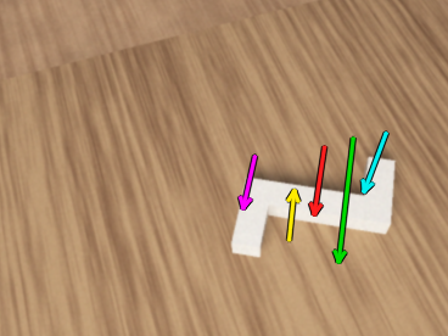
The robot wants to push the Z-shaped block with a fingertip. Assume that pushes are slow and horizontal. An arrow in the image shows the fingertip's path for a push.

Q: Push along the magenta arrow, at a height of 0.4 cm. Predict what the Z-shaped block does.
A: It slides, and turns counterclockwise by about 25° (seen from above).
